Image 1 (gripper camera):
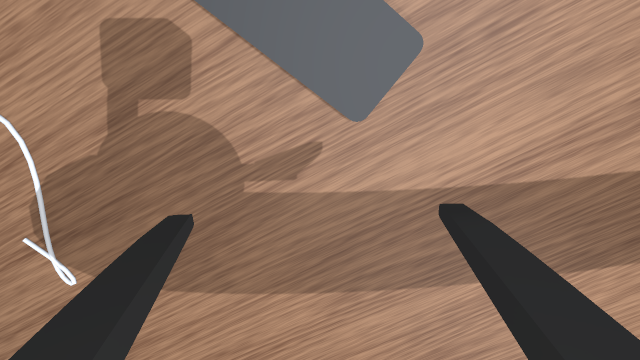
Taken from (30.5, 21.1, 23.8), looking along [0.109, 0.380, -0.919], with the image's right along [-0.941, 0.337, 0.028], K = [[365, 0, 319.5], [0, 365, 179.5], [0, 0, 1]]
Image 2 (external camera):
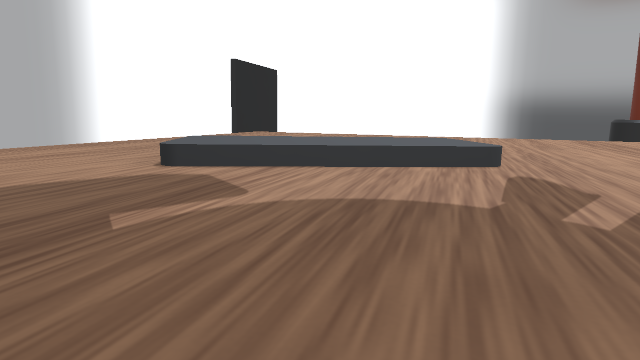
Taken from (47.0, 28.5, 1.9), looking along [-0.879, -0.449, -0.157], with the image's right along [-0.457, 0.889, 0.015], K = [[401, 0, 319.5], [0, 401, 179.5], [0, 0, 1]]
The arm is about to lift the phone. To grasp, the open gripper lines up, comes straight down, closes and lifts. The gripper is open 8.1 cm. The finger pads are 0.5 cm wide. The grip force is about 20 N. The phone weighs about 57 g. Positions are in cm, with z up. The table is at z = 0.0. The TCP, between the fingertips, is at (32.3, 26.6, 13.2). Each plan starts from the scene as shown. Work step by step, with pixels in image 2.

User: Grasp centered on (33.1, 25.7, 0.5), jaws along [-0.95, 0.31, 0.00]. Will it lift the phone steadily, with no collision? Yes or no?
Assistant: Open fingertips: (359, 166) and (484, 151)
Their height above the table: 0.5 cm
Way in: a finger hits the phone at (480, 146).
Answer: No

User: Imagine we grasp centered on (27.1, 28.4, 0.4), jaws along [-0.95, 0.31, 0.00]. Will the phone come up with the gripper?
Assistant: Open fingertips: (484, 160) and (550, 149)
Their height above the table: 0.4 cm
Way in: clear.
The fingers overlap it by 0.5 cm from their tips.
They only catch its edge, so the first finger pushes it aside.
Answer: No.

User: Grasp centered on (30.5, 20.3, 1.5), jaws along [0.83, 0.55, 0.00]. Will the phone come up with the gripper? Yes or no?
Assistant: Open fingertips: (316, 124) and (340, 128)
Their height above the table: 1.5 cm
Way in: clear.
Between the pads: nothing. They close 0.6 cm short of it.
Answer: No

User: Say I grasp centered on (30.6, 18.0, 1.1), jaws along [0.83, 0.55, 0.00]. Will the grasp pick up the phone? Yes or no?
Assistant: Open fingertips: (280, 129) and (283, 136)
Their height above the table: 1.1 cm
Way in: clear.
Between the pads: nothing. They close 0.3 cm short of it.
Answer: No

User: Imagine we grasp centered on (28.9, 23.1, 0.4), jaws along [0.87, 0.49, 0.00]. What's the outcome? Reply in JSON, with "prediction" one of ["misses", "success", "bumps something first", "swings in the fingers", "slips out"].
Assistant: Open fingertips: (379, 144) and (421, 159)
Their height above the table: 0.4 cm
Way in: clear.
The fingers overlap it by 0.4 cm from their tips.
Width at the pads: 6.5 cm
Once gripped, the pads press on it head-on.
Weight: about 57 g
Center of mass: (329, 149), 3.1 cm horizontally from the middle of where it's gripped
The pads can hold that.
Answer: {"prediction": "success"}

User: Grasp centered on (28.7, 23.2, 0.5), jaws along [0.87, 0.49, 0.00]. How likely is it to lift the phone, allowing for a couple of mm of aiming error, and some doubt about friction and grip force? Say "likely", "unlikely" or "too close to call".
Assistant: Open fingertips: (381, 142) and (425, 156)
Their height above the table: 0.5 cm
Way in: clear.
The fingers overlap it by 0.3 cm from their tips.
Width at the pads: 6.5 cm
Once gripped, the pads press on it head-on.
Weight: about 57 g
Center of mass: (329, 149), 3.3 cm horizontally from the middle of where it's gripped
The pads can hold that.
Answer: likely

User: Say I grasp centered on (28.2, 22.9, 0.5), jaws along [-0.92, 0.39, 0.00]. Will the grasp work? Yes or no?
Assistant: Open fingertips: (331, 150) and (442, 144)
Their height above the table: 0.5 cm
Way in: a finger hits the phone at (334, 143).
Answer: No
